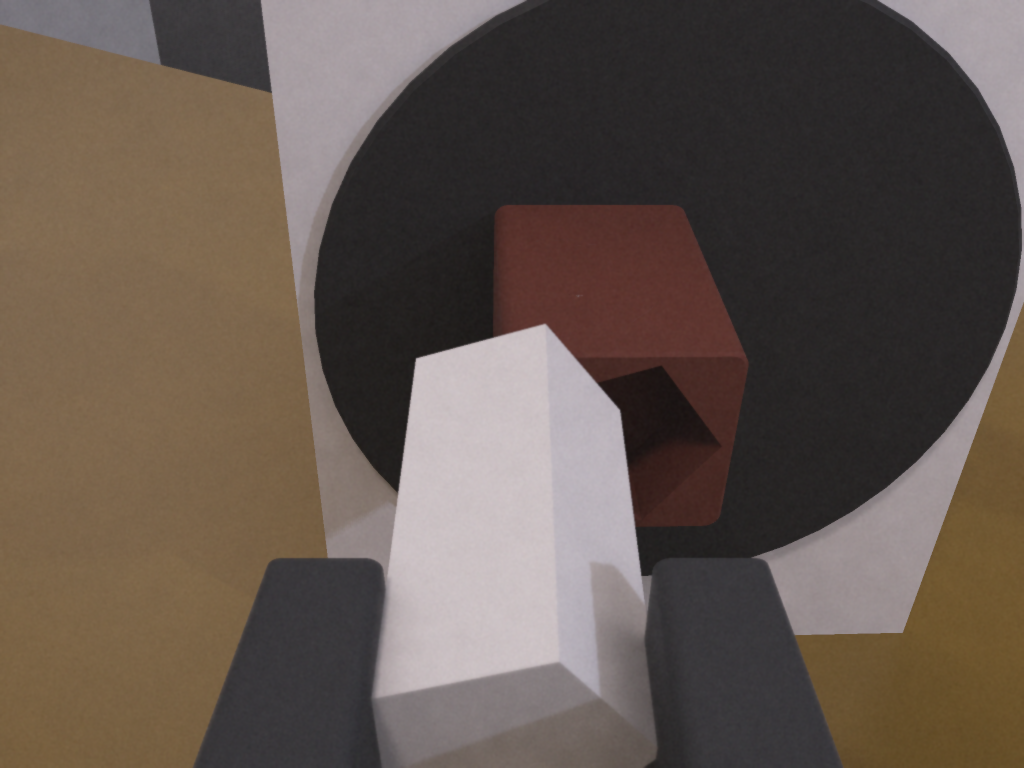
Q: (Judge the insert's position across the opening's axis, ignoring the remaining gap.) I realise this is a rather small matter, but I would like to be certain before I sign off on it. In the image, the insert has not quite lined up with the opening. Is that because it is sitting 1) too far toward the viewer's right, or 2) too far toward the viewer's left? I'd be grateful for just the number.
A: 2

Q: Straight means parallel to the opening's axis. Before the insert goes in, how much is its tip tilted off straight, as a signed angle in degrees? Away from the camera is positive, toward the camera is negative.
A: -3°

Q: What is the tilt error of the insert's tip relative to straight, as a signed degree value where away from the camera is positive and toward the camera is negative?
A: -3°

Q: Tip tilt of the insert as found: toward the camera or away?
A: As found, the tip is tilted 3° toward the camera.

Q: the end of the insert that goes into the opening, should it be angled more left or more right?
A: left

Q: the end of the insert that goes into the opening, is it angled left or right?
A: right

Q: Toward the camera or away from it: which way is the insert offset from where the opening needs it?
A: Toward

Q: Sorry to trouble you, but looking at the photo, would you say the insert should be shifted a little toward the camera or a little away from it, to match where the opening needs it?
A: away
